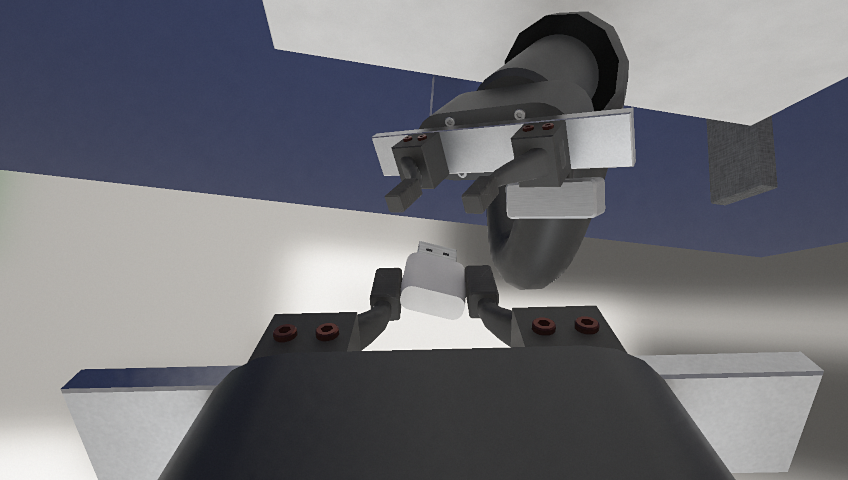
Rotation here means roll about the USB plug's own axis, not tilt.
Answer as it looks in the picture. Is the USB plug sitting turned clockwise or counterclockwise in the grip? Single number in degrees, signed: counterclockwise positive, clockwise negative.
-16
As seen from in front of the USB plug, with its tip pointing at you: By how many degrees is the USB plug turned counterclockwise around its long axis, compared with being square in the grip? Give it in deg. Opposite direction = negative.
+16
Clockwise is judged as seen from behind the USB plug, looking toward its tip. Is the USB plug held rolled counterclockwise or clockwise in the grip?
Clockwise
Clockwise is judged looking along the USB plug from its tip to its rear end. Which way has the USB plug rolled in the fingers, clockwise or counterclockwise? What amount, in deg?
16 degrees counterclockwise
